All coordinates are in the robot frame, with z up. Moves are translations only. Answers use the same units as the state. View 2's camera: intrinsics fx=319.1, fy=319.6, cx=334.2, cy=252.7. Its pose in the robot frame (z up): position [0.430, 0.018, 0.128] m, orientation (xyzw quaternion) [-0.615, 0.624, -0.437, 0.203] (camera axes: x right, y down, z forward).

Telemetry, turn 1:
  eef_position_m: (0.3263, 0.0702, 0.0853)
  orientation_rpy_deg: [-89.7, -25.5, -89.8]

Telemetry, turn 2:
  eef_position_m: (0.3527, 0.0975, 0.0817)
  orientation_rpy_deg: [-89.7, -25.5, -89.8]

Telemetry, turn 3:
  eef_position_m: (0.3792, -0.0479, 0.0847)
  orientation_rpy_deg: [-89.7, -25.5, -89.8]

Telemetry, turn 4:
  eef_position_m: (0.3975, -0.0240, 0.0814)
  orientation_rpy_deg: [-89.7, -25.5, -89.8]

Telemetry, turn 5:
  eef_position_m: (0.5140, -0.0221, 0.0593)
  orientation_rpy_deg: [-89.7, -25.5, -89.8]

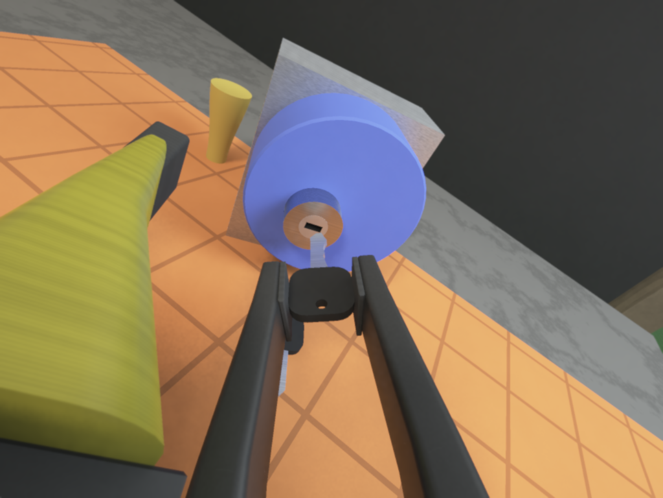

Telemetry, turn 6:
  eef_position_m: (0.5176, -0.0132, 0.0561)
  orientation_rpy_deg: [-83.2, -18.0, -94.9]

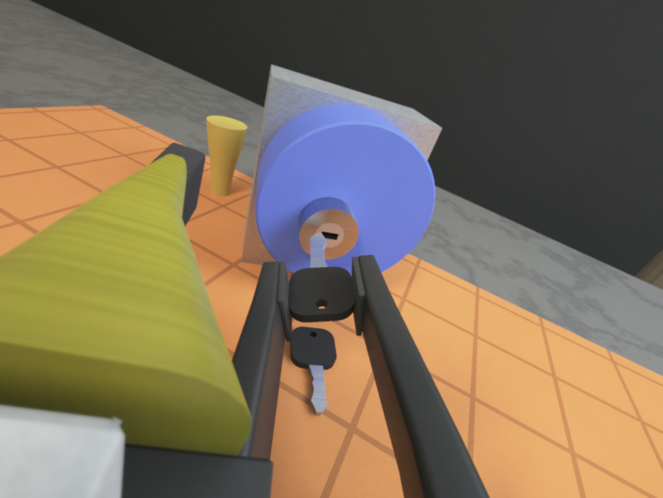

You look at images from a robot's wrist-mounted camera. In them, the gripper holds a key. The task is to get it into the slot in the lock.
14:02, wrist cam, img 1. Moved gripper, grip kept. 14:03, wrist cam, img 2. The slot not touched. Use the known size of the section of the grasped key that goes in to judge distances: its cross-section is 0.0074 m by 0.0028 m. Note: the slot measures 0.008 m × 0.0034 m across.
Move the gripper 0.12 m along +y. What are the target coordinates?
(0.5176, 0.1068, 0.0561)
